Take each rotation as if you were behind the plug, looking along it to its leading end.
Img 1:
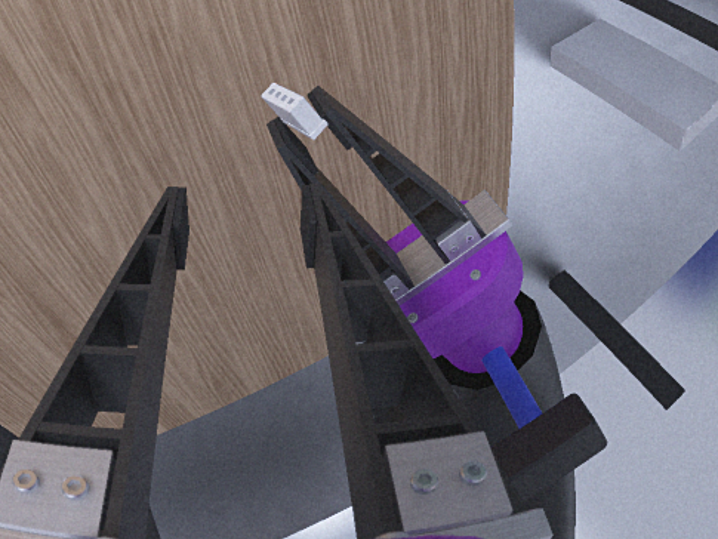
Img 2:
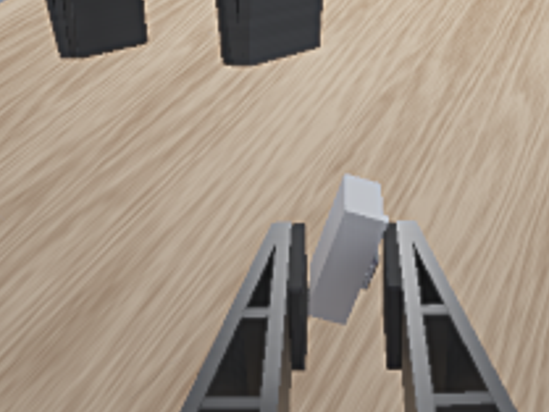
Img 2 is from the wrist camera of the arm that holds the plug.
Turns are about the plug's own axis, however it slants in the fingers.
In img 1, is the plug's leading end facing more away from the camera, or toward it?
toward
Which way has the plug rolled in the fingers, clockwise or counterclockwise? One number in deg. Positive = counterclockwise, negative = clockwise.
-19
